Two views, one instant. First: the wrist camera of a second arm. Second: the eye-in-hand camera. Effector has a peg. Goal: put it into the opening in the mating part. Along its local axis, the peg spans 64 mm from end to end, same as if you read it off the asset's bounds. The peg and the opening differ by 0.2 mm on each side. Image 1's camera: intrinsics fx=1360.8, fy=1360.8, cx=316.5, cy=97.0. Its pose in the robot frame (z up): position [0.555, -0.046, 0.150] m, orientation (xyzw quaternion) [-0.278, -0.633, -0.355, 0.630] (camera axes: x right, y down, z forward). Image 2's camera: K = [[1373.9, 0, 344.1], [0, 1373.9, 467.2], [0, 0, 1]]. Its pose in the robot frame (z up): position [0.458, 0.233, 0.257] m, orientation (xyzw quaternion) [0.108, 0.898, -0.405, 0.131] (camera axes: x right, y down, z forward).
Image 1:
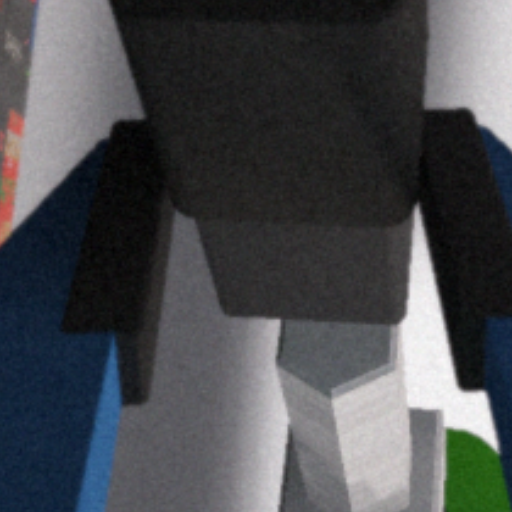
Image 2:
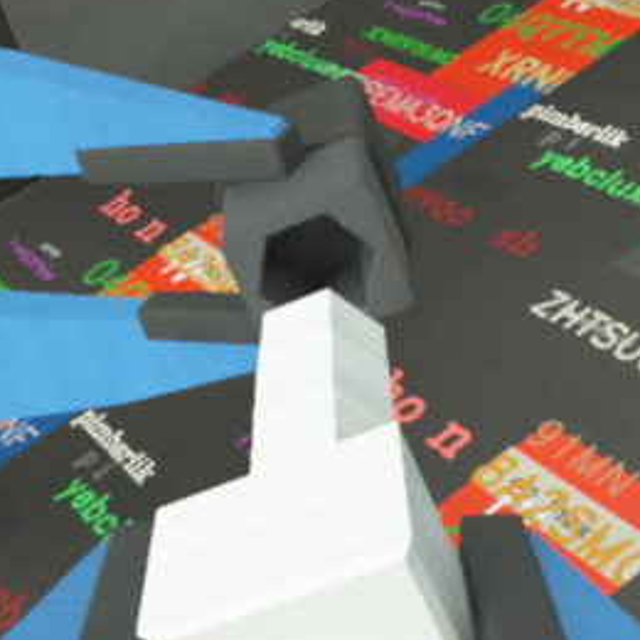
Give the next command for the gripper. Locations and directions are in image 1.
It's lined up and straight, so slide it straight in.
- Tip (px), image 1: [337, 332]
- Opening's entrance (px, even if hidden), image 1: [322, 229]
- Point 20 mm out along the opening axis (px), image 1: [336, 319]
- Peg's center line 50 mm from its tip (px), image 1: [362, 490]
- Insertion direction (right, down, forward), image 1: [-0.09, -0.60, -0.79]
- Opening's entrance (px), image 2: [317, 273]
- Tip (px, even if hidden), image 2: [319, 348]
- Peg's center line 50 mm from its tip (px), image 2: [326, 594]
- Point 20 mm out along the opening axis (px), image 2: [319, 337]
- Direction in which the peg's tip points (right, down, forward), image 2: [-0.03, -0.51, 0.86]
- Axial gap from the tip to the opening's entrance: 23.1 mm
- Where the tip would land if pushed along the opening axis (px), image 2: [317, 273]
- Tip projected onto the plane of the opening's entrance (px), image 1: [321, 229]
